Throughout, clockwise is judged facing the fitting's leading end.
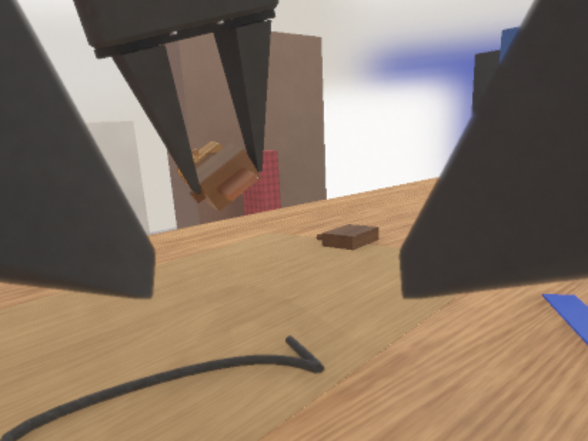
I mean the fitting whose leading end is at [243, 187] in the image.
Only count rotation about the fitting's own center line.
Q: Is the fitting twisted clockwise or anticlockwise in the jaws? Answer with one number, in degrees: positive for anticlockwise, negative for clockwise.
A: 19.3

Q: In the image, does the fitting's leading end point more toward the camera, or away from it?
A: Toward
